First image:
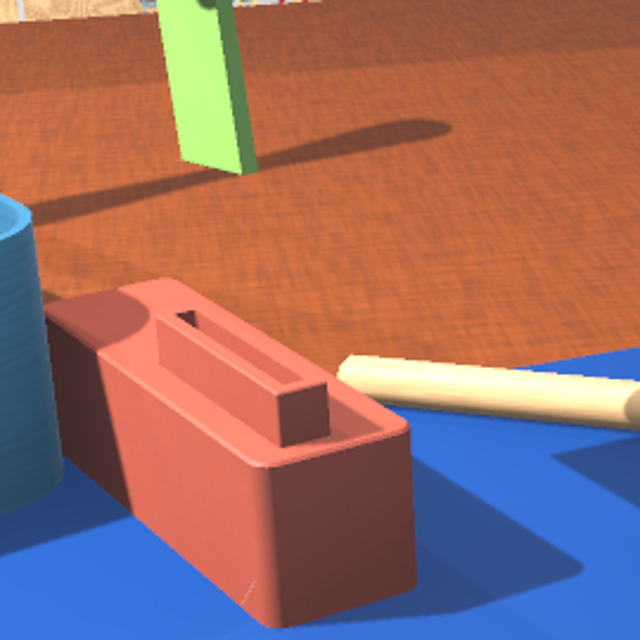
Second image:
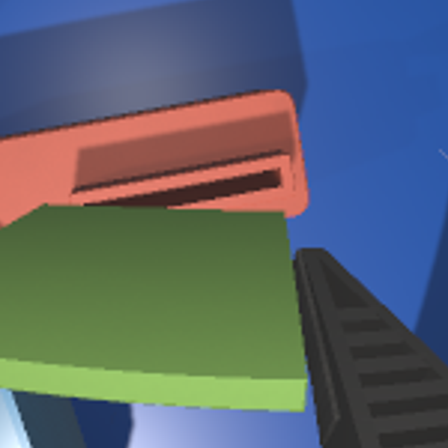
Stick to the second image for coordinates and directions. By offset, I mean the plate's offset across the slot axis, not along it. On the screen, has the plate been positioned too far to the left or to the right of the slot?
It has been positioned too far to the left.
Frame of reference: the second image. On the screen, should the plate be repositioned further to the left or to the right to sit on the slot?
It should be repositioned further to the right.
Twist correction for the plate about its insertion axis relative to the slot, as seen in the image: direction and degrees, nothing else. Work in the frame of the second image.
counterclockwise 10°
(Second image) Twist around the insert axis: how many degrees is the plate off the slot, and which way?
10°, clockwise
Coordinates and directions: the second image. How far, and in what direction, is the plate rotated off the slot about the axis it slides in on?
10 degrees clockwise
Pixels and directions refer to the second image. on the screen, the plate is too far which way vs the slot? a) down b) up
b
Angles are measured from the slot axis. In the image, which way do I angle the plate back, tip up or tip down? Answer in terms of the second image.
Tip down
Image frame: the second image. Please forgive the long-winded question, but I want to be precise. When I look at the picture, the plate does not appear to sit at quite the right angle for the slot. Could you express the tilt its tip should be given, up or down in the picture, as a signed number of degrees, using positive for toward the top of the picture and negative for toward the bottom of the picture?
-2°
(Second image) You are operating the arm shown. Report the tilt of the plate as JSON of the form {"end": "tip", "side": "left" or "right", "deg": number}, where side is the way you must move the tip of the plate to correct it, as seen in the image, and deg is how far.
{"end": "tip", "side": "left", "deg": 11}
